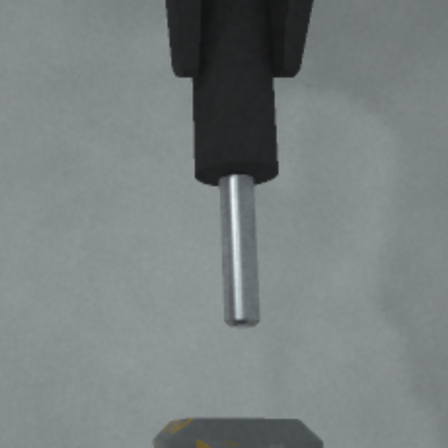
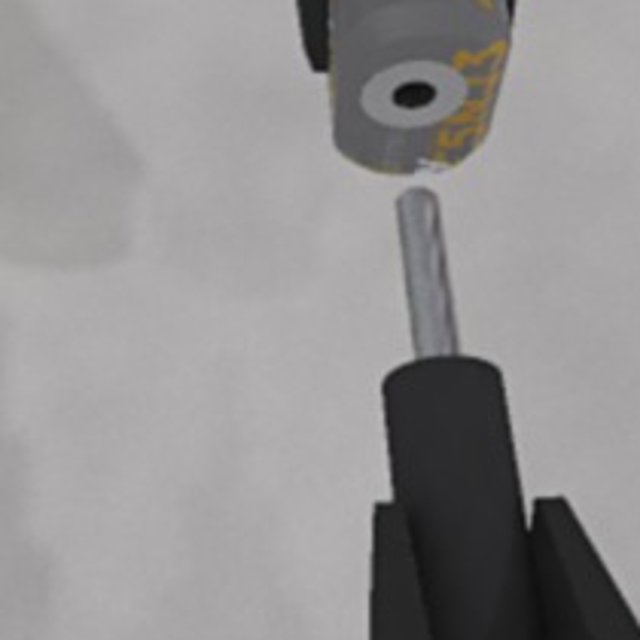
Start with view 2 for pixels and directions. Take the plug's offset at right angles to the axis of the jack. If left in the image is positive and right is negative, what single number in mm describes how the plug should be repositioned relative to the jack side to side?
-1.1 mm
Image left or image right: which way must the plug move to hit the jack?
Image right
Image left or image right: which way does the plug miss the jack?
Image left
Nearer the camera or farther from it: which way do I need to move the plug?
Nearer the camera.
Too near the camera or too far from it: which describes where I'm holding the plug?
Too far from it.
